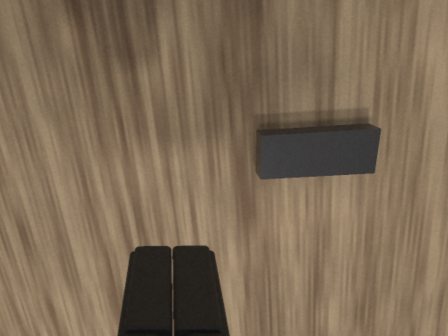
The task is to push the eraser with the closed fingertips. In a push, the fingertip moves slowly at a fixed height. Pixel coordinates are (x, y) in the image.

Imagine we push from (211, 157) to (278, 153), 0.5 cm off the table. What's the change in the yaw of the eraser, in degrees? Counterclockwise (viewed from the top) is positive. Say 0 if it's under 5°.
0
